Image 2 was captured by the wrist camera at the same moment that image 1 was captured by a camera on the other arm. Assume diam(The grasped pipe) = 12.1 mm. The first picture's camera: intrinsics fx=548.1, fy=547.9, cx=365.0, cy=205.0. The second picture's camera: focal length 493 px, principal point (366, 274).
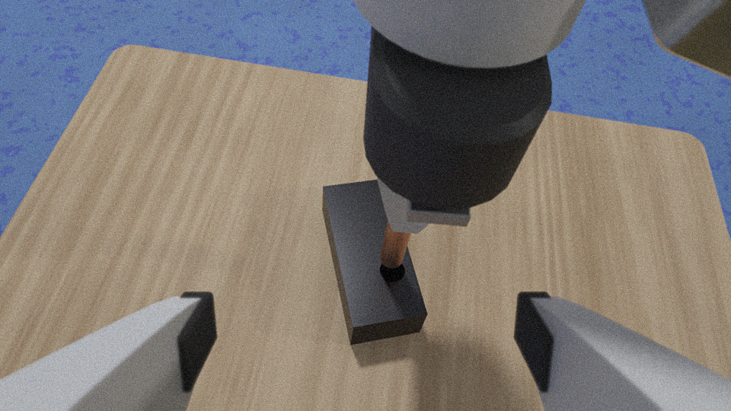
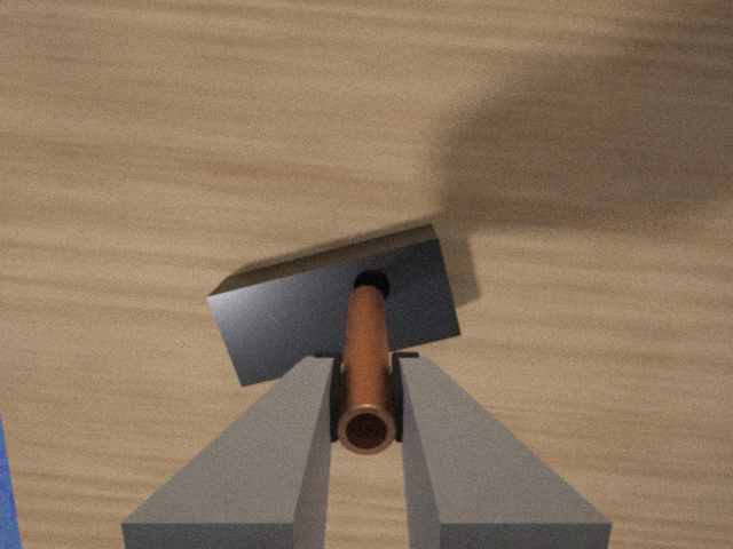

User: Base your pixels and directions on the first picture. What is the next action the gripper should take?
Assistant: Move the grasped pipe 2.1 mm right and 1.4 mm towards the camera. Then guide it straight in.
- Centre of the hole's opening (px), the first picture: (392, 270)
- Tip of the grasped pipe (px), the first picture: (391, 257)
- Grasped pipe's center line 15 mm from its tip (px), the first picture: (395, 243)
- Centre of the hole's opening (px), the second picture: (372, 287)
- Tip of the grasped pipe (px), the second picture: (366, 302)
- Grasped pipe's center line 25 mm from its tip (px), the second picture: (366, 331)
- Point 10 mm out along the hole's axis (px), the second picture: (371, 296)
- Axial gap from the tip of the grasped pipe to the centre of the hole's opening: 10.7 mm
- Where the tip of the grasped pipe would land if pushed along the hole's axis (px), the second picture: (367, 291)
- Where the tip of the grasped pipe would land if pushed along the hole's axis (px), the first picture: (389, 267)
